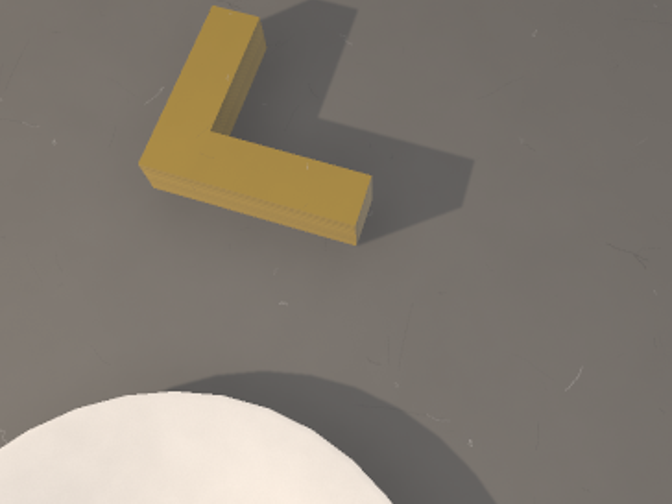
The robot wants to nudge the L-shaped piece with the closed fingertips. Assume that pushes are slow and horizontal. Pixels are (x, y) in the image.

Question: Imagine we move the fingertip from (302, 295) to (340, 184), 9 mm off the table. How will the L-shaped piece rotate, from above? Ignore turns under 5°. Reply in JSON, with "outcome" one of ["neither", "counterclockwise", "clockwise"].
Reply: {"outcome": "counterclockwise"}
